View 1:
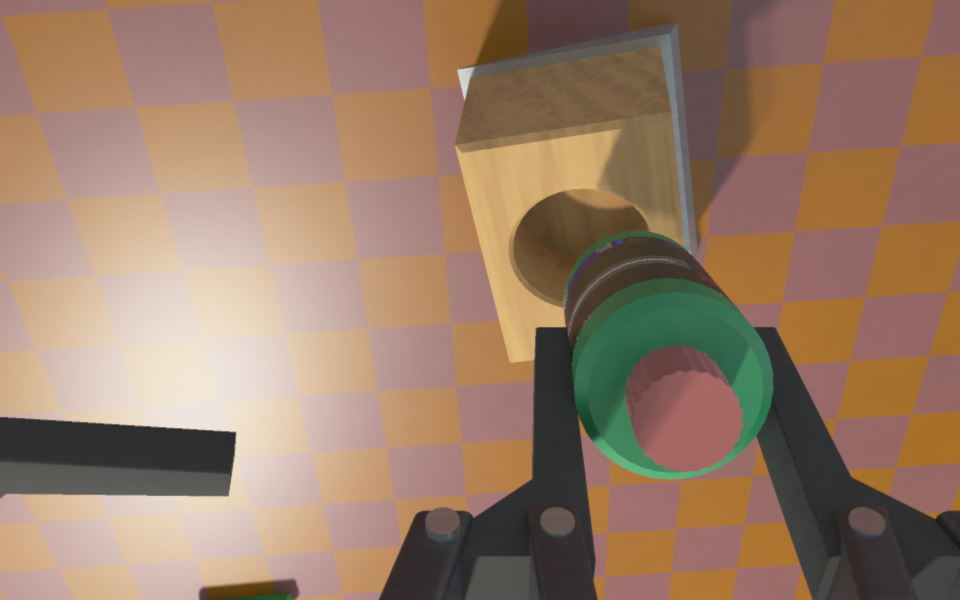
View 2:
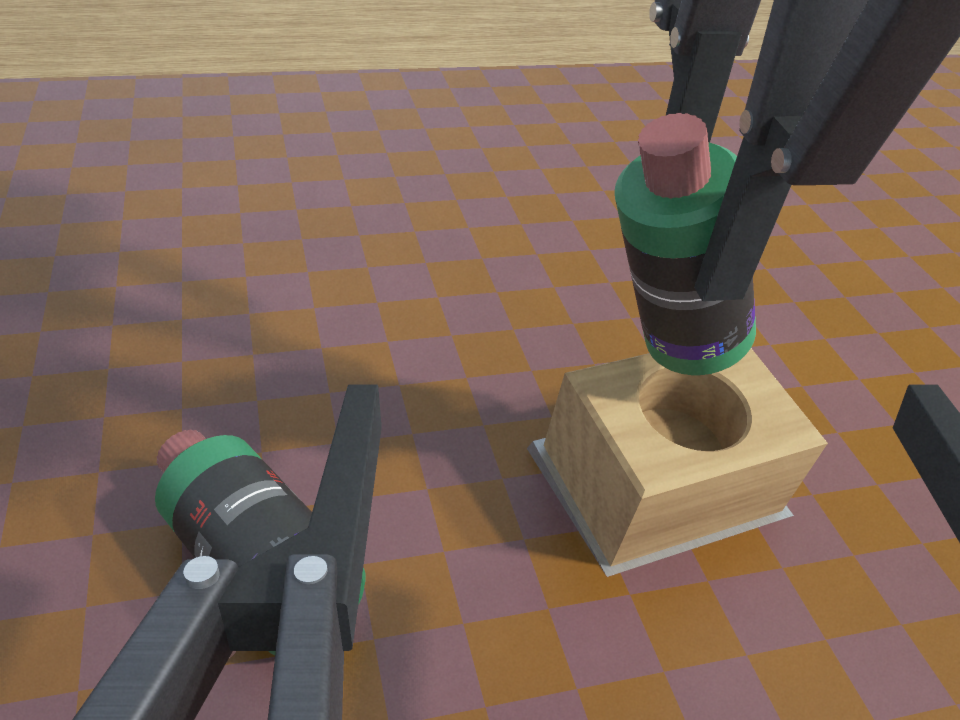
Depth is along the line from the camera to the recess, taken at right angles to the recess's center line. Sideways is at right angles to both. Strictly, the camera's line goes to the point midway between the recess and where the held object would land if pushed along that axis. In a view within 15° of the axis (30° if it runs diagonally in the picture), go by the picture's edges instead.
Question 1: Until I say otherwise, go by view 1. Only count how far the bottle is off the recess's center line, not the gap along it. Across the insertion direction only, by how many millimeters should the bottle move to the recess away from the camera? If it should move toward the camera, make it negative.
-1.7 mm

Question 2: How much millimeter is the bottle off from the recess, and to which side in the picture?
10.8 mm to the right

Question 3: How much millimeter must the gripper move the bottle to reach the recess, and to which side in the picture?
10.8 mm to the left

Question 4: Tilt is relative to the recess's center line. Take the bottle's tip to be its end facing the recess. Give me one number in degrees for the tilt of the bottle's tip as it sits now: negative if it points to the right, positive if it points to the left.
+4°

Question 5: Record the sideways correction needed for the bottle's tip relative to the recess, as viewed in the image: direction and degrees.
Right, 4°

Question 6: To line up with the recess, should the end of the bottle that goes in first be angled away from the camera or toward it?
toward
